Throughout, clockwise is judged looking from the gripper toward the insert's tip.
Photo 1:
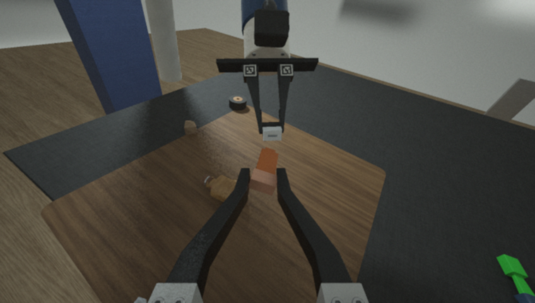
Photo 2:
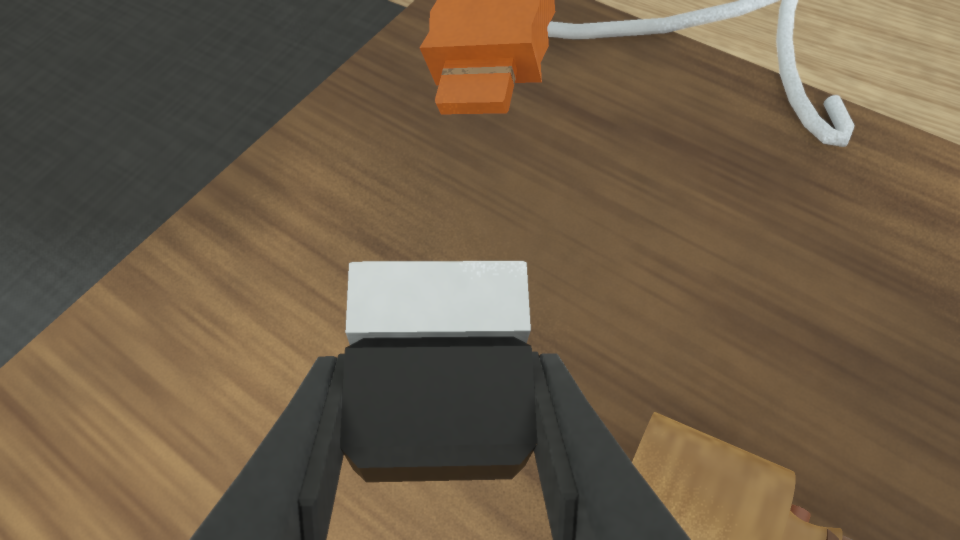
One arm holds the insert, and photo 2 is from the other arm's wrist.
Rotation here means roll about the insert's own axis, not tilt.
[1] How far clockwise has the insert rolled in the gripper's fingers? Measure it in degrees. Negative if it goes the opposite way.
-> +17.6
